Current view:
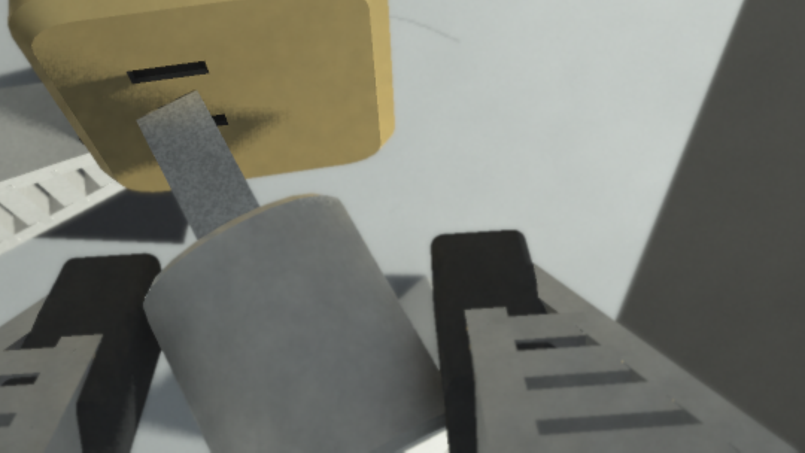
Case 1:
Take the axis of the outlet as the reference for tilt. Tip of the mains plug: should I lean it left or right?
Right.

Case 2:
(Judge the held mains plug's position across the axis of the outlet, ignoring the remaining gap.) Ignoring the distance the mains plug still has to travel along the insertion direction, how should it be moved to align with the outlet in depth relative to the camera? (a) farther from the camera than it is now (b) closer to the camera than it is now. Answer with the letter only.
a

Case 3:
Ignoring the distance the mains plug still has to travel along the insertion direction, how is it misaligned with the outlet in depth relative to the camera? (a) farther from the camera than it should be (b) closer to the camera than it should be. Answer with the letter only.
b

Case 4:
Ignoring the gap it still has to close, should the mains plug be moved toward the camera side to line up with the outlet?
No
